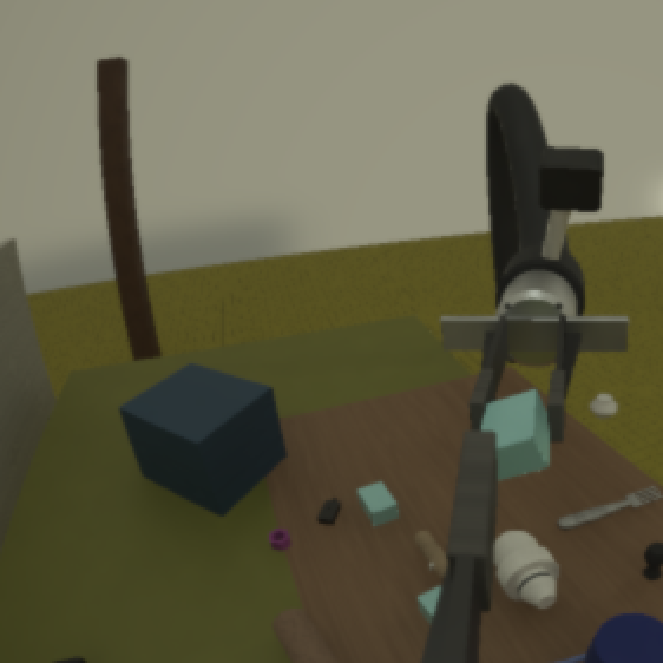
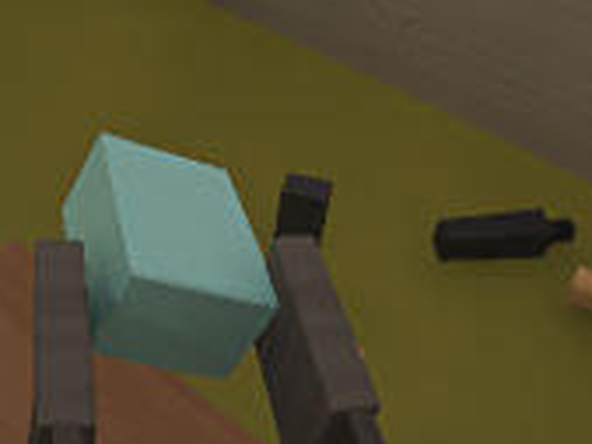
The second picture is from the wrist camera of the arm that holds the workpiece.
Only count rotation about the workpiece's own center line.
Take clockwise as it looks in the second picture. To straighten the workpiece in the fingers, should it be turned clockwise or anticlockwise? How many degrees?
anticlockwise, 20°
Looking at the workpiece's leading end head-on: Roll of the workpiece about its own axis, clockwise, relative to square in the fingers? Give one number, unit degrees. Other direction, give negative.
-20
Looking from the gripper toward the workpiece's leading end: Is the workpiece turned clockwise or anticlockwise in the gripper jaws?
clockwise
